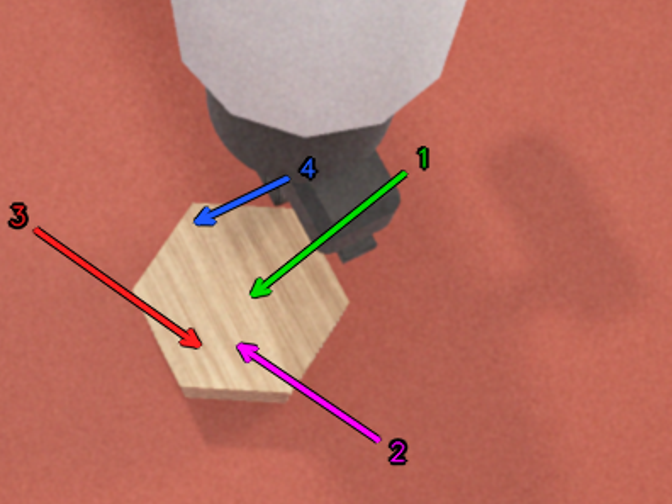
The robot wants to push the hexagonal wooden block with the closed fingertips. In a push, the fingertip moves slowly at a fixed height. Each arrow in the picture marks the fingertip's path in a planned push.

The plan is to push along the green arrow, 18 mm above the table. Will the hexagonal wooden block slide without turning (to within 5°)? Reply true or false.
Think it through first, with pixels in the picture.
The push goes from [404, 173] to [253, 294].
In the picture, it goes mostly left.
The center of mass is at [240, 306].
The push's line passes through the center of mass.
Pushing left, through the center of mass, slides it with almost no turn.
Answer: true
